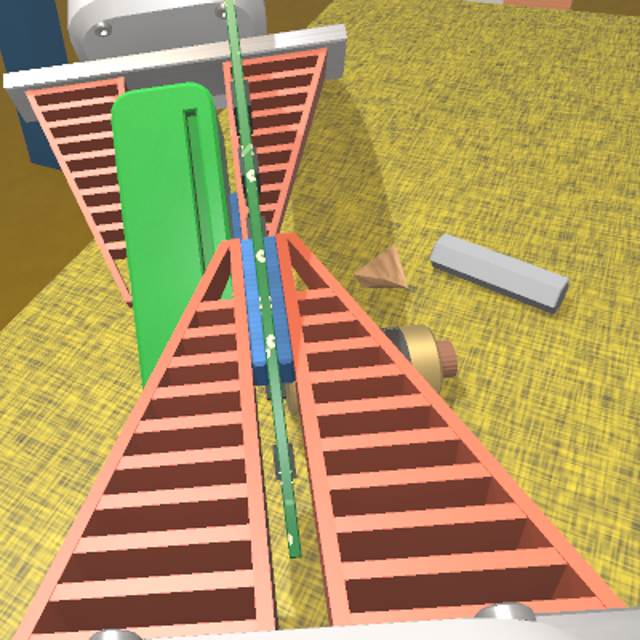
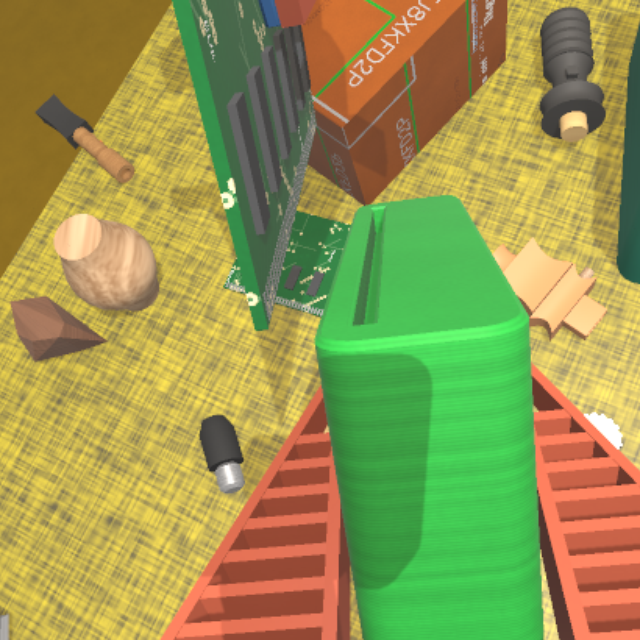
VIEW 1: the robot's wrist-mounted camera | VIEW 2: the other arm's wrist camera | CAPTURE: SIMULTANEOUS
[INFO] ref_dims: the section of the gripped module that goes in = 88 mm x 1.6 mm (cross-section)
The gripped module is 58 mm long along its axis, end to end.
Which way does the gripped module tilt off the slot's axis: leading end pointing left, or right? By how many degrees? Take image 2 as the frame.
1° right

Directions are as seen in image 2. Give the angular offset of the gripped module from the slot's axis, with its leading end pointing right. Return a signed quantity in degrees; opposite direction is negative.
1

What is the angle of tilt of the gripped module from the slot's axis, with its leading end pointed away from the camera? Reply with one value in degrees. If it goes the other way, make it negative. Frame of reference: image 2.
13

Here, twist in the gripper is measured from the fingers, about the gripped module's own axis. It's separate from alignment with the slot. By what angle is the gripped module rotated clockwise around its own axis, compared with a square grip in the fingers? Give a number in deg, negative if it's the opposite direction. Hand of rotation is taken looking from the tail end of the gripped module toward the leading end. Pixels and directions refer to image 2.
0

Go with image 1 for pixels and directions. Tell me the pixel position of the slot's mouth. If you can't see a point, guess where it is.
[212, 301]

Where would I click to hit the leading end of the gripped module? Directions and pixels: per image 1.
[264, 295]

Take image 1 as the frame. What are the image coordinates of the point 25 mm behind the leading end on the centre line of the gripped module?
[261, 272]

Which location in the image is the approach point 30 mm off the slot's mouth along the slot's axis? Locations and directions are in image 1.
[203, 311]

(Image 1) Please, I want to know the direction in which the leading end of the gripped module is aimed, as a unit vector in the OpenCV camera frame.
[0.13, 0.22, 0.97]

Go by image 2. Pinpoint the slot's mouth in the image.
[372, 245]

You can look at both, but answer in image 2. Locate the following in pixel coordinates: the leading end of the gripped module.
[295, 198]

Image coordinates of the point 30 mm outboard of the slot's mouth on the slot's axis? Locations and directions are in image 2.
[349, 59]

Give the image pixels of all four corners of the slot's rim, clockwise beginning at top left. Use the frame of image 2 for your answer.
[372, 208], [383, 207], [373, 319], [351, 321]

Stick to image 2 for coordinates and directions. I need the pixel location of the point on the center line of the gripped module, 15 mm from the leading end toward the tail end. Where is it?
[277, 107]

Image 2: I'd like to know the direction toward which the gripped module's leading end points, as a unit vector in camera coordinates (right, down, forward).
[0.13, 0.82, 0.56]

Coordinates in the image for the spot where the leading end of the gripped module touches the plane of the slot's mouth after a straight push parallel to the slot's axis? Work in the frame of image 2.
[304, 254]

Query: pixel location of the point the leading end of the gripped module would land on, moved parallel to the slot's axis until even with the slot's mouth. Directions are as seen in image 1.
[264, 292]

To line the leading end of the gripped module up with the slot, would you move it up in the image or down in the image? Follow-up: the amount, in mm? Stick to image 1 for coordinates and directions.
2 mm down

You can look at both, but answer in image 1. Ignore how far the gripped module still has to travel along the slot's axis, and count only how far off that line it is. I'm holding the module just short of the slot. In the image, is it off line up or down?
up
